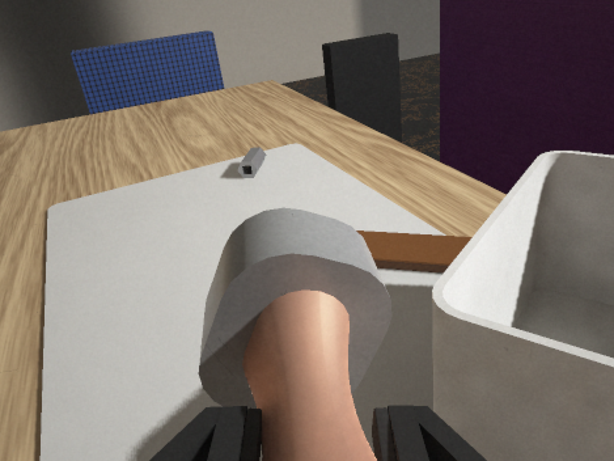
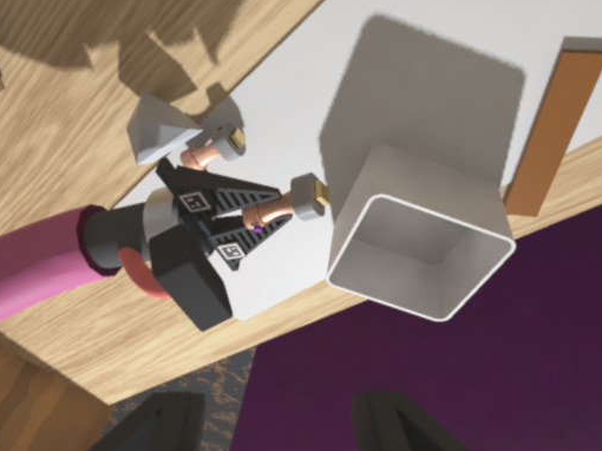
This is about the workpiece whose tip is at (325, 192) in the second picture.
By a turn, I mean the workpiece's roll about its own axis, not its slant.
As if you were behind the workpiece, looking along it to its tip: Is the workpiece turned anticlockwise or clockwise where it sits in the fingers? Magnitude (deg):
19° clockwise
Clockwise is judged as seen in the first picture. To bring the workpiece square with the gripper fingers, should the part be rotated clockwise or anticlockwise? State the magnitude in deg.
19° anticlockwise
